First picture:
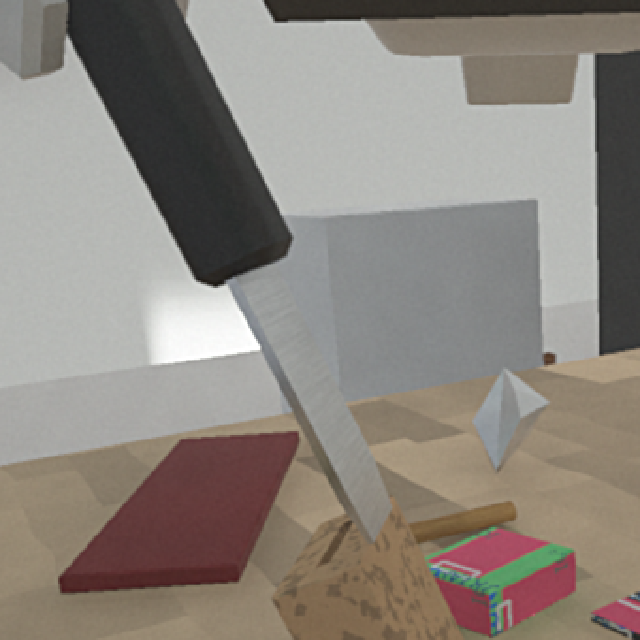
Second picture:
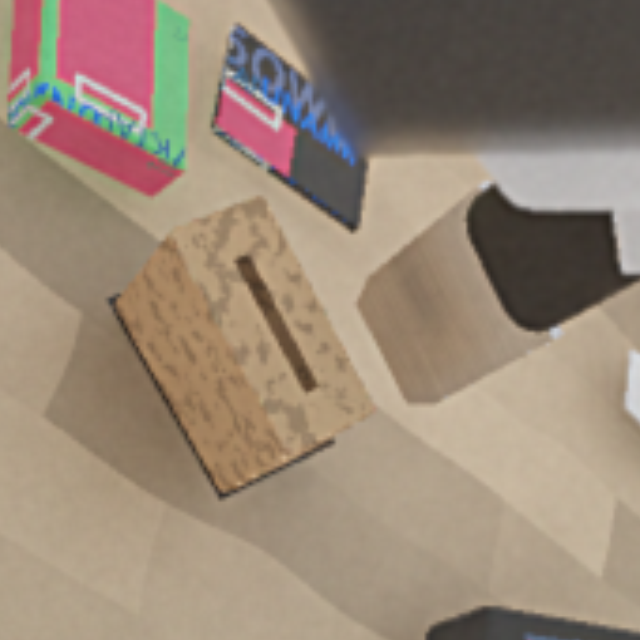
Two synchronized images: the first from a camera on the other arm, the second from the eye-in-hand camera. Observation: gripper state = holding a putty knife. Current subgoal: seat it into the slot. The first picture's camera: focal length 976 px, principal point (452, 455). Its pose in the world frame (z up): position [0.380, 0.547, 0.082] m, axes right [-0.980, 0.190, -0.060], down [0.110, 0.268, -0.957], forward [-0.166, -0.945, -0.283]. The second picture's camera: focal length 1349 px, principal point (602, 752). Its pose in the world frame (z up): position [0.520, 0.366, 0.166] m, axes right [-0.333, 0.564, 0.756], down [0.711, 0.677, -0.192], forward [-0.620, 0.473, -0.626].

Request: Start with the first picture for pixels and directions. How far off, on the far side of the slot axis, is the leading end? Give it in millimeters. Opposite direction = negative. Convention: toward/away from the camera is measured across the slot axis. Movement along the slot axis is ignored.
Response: -13.4
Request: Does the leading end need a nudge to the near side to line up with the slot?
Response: No
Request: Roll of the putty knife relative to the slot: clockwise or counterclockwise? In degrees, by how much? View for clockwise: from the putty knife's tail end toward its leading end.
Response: 0°
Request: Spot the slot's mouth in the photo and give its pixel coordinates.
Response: (336, 541)
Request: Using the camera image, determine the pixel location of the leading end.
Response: (381, 525)
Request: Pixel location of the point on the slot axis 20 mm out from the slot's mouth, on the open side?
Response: (283, 437)
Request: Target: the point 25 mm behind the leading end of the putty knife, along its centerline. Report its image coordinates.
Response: (308, 383)
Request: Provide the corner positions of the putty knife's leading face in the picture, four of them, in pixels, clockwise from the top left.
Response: (387, 509), (392, 507), (373, 542), (368, 544)
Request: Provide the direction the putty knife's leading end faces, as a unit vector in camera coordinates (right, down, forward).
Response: [0.42, 0.88, 0.21]
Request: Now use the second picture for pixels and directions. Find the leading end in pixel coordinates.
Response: (384, 354)
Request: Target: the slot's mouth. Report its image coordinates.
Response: (277, 324)
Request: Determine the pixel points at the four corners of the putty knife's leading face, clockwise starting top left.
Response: (355, 304), (360, 302), (412, 403), (407, 405)
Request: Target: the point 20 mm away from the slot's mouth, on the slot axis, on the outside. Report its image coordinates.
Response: (327, 282)
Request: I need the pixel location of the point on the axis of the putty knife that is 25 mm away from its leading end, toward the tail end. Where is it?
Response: (456, 305)
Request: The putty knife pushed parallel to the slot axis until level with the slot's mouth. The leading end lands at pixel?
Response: (377, 358)
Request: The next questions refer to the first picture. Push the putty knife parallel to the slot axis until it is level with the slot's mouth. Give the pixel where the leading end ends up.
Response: (388, 539)
